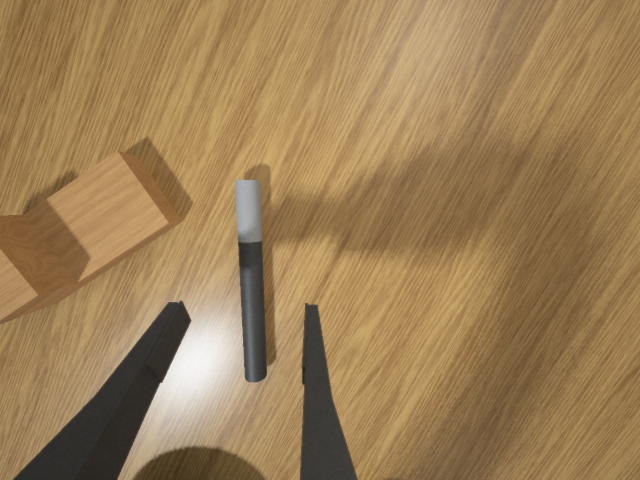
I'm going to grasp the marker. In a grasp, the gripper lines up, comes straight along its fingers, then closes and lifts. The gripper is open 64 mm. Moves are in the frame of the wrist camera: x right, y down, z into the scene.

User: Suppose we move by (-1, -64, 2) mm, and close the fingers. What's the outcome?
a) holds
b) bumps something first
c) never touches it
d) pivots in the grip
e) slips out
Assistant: c
